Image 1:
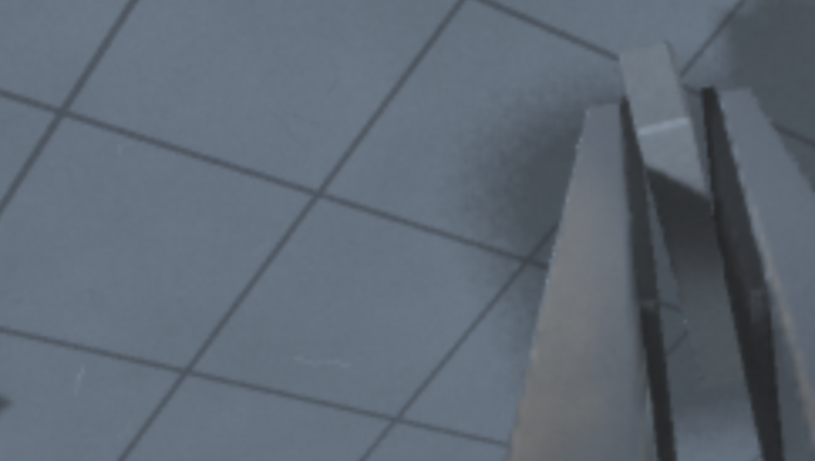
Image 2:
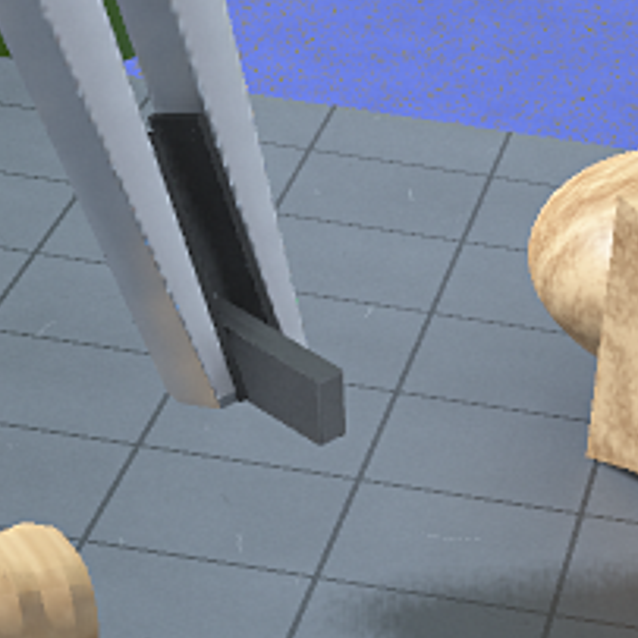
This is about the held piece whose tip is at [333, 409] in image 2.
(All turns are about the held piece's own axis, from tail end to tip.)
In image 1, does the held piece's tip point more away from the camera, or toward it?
Away
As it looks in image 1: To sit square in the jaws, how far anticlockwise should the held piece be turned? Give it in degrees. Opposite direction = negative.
-5
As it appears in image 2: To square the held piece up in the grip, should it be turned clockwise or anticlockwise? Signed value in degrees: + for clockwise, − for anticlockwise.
-5
